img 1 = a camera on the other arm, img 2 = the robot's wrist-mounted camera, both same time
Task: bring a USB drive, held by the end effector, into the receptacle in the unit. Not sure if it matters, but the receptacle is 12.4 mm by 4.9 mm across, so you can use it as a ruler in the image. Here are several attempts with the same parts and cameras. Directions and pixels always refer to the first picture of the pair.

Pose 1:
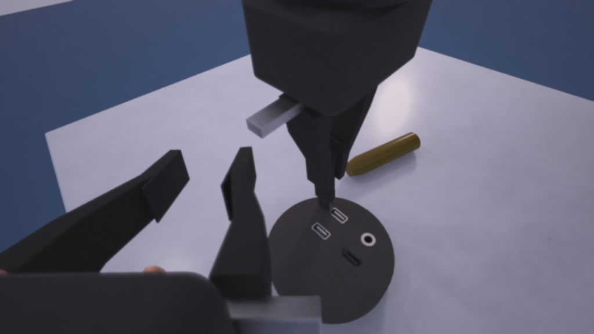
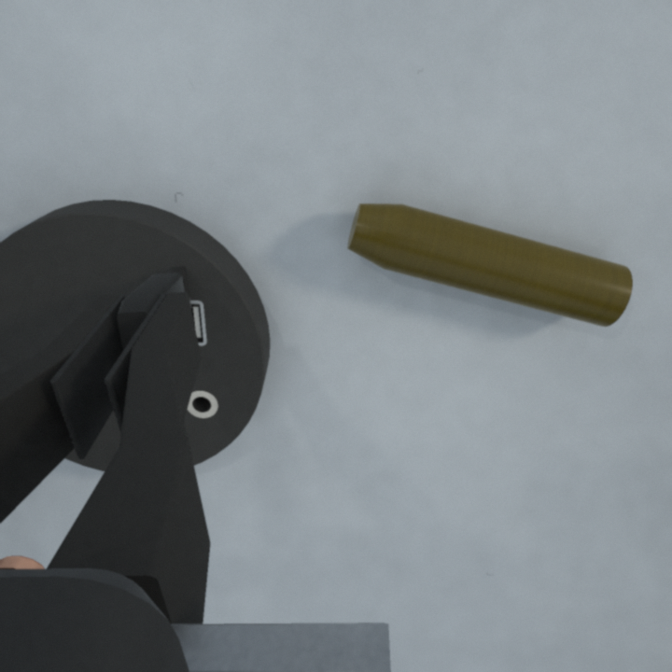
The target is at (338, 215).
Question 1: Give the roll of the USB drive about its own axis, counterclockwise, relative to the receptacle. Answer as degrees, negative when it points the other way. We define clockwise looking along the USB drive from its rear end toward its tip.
4
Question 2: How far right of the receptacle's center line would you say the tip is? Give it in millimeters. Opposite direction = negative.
-10.1
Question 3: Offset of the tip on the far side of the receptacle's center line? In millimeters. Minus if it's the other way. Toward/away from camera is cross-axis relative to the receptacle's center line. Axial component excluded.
5.3
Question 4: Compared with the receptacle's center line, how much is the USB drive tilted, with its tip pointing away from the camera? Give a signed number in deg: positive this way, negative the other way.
-7
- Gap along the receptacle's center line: 1.0 mm

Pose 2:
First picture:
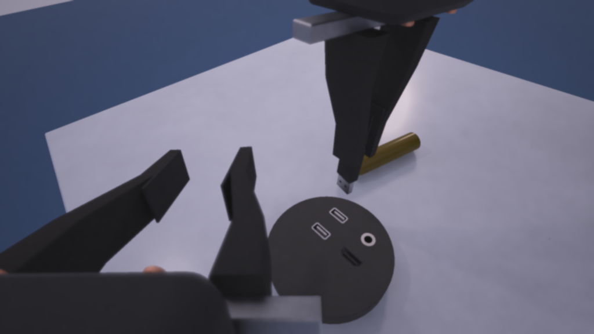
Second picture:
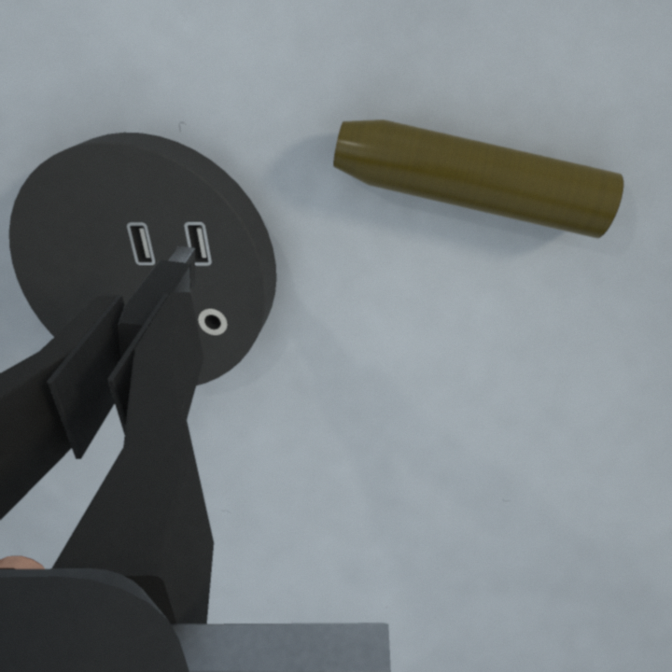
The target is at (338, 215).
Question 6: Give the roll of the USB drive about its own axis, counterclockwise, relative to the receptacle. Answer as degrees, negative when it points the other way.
-10
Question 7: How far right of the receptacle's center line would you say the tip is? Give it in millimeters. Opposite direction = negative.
1.6
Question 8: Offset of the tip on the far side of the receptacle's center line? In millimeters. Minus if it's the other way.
6.8
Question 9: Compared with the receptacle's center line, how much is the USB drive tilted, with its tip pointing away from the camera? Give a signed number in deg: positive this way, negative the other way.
-5
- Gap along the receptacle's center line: 24.6 mm

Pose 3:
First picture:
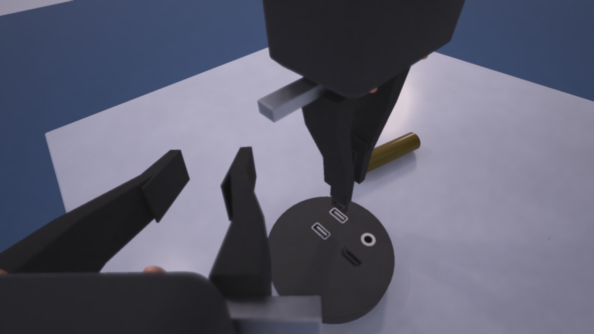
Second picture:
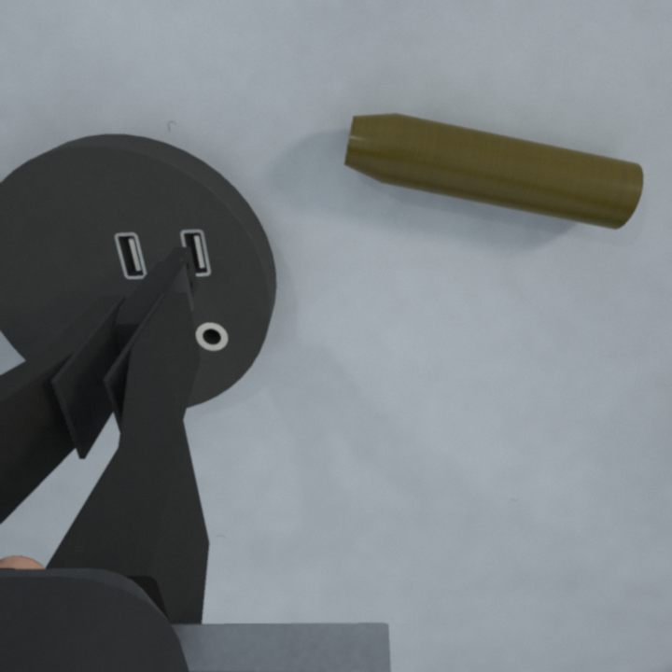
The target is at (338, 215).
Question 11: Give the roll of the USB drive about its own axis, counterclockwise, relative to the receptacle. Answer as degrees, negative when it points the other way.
0
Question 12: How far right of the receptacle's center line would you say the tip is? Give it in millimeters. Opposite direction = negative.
0.0
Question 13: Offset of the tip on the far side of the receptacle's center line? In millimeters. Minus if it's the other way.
0.0
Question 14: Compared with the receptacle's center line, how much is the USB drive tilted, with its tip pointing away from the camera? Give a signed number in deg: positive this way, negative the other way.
0
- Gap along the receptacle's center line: 10.1 mm

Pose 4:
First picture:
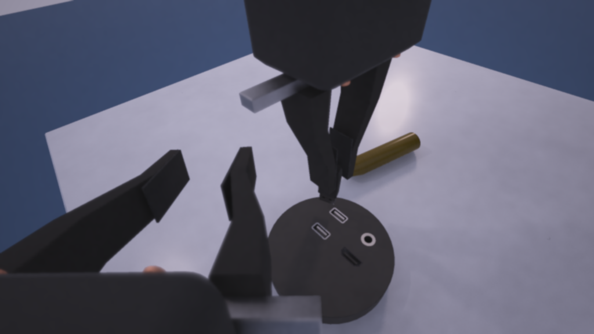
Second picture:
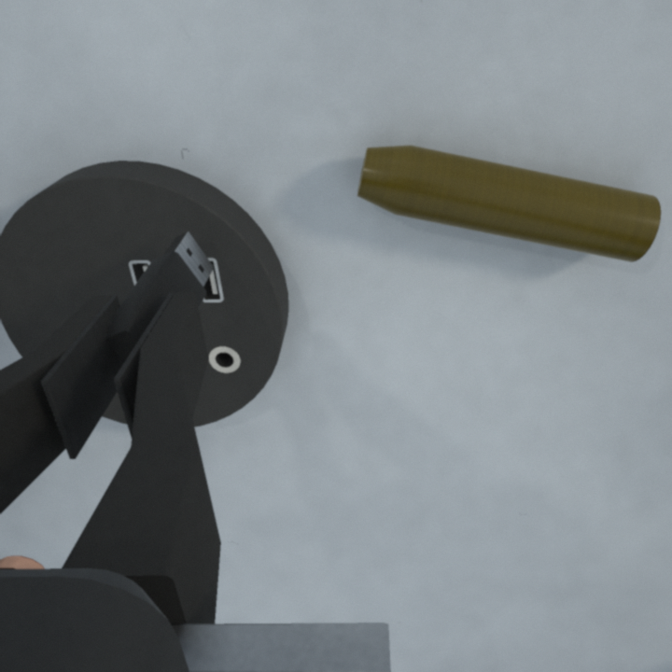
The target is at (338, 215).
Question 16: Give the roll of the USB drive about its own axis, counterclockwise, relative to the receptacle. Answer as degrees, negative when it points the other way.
23
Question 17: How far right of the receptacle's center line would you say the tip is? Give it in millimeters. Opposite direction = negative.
-9.3
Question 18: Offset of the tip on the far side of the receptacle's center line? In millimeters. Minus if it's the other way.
7.8
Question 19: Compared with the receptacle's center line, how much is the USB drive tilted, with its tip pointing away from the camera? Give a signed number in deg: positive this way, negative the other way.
7
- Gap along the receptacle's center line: 7.5 mm

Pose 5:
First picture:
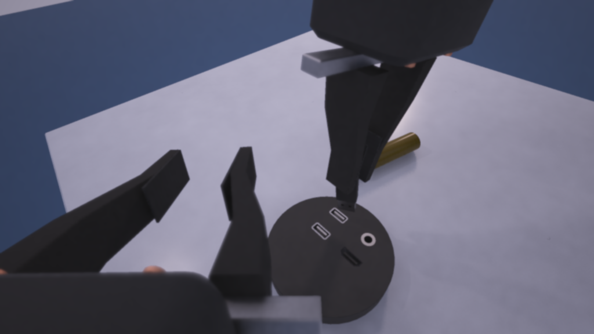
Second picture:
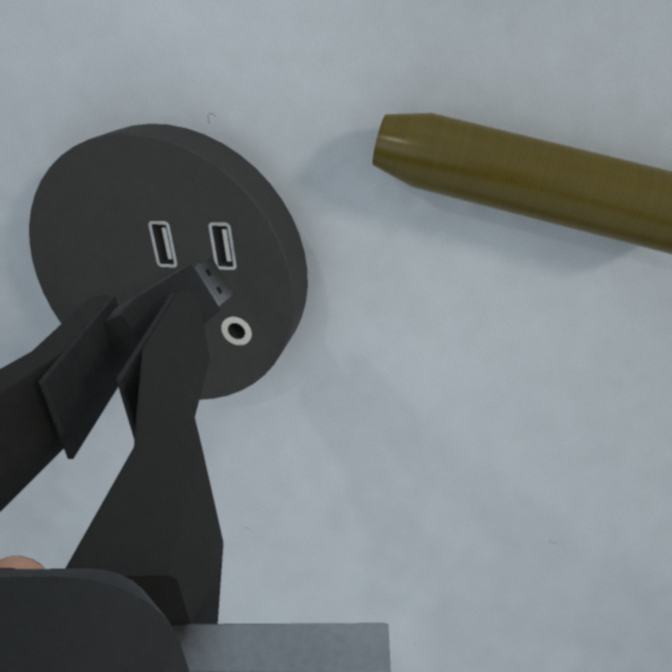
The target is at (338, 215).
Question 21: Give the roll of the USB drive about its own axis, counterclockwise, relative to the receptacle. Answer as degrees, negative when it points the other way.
28
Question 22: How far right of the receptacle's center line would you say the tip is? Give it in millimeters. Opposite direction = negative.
5.3
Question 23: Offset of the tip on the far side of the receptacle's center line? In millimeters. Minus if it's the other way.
-0.5
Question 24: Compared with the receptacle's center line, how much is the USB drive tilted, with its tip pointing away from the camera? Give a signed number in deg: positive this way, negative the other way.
-2
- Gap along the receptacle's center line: 11.6 mm
